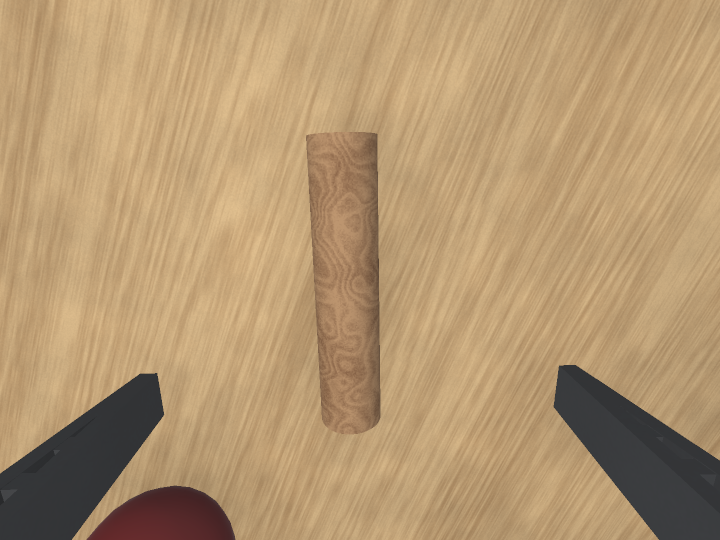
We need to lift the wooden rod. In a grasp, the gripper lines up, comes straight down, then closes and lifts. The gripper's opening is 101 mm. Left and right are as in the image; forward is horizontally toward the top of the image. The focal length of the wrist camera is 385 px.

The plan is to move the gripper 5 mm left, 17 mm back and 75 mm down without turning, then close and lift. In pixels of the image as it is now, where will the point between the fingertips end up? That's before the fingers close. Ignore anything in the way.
[346, 332]

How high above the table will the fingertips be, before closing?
17 mm

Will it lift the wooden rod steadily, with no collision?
Yes
